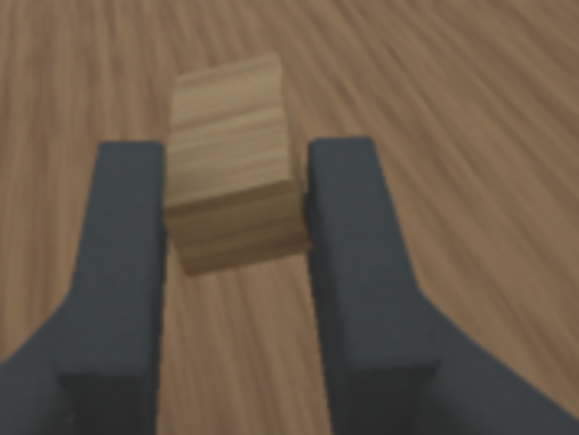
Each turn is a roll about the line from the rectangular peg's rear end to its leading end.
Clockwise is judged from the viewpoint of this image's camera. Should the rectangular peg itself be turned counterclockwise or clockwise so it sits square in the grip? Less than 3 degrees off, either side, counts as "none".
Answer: Clockwise
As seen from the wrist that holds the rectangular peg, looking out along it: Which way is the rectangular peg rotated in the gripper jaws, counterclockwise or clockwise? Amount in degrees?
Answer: 15 degrees counterclockwise
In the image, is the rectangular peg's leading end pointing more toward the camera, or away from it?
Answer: Away
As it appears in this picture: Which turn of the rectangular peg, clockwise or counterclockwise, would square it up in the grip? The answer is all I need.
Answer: Clockwise
